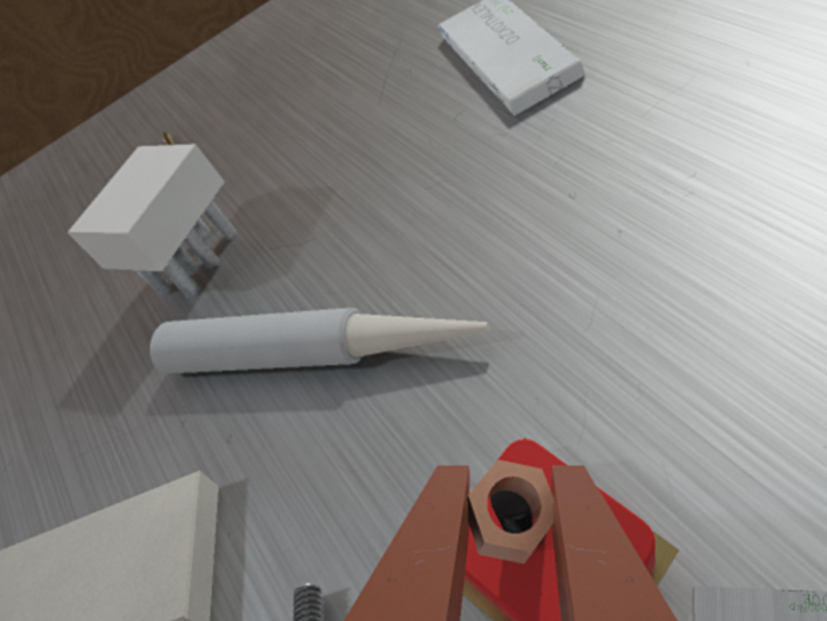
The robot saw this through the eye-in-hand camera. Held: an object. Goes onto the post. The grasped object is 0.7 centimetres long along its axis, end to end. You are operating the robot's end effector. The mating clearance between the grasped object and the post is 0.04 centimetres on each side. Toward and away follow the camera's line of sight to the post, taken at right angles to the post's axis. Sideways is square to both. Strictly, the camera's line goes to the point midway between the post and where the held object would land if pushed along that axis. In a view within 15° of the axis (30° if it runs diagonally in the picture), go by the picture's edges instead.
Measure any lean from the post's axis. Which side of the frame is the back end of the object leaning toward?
Right
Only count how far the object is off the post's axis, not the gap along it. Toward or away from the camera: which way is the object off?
Toward the camera
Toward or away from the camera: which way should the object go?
Away from the camera
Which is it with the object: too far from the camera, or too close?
Too close to the camera, 4 mm.
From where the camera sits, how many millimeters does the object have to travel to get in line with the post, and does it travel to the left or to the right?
2 mm, to the right
